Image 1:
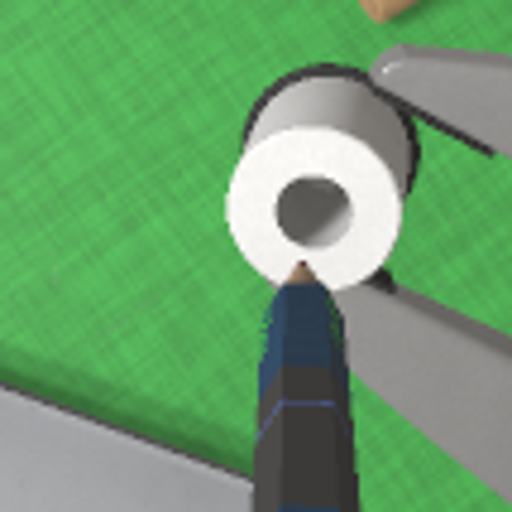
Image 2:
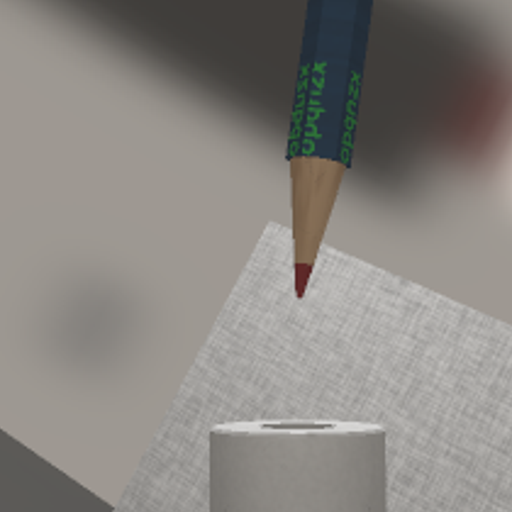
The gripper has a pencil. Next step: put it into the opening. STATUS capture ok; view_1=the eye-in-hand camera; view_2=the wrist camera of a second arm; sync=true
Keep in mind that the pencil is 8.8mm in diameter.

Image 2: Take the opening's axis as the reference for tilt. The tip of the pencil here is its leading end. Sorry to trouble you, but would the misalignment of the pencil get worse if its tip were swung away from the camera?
Yes
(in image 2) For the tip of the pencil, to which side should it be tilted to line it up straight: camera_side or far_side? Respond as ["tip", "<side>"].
["tip", "camera_side"]
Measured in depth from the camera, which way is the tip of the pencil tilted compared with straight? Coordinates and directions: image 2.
Away from the camera
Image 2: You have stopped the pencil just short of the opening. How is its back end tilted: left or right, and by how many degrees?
Right, 8°
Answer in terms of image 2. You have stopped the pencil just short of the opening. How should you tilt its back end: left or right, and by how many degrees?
Left, 8°
